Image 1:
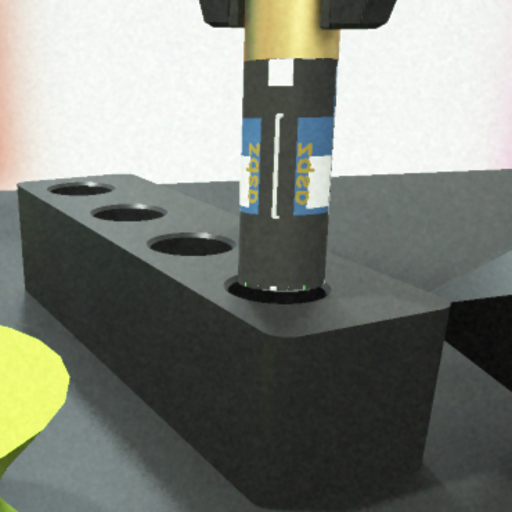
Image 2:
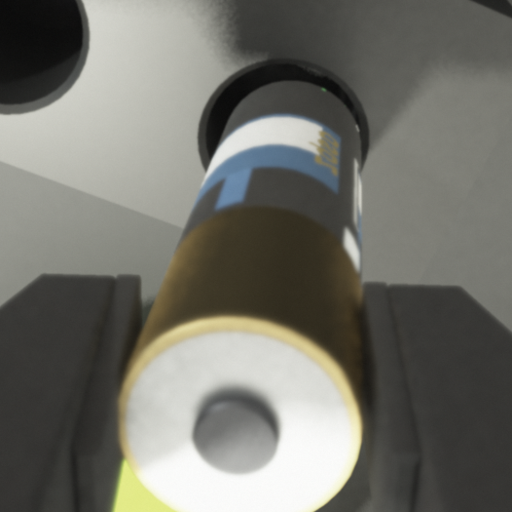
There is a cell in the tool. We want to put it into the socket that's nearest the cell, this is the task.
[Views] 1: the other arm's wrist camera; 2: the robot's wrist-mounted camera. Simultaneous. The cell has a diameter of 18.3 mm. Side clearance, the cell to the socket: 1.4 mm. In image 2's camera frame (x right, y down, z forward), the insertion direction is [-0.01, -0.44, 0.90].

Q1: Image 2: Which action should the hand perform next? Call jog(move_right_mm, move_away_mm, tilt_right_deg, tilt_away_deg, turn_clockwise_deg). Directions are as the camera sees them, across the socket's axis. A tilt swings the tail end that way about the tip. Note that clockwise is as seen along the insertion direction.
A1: jog(-1.1, -0.4, 5, 4, 0)
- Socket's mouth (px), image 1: [277, 286]
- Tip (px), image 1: [280, 283]
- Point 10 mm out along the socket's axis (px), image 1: [280, 240]
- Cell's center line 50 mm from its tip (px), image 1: [292, 23]
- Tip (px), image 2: [292, 146]
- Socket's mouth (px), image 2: [283, 141]
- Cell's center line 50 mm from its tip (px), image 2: [256, 330]
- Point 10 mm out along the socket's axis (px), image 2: [284, 172]
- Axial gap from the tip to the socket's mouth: 1 mm
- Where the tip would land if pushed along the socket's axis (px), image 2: [291, 143]
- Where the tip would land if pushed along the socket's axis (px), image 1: [280, 288]
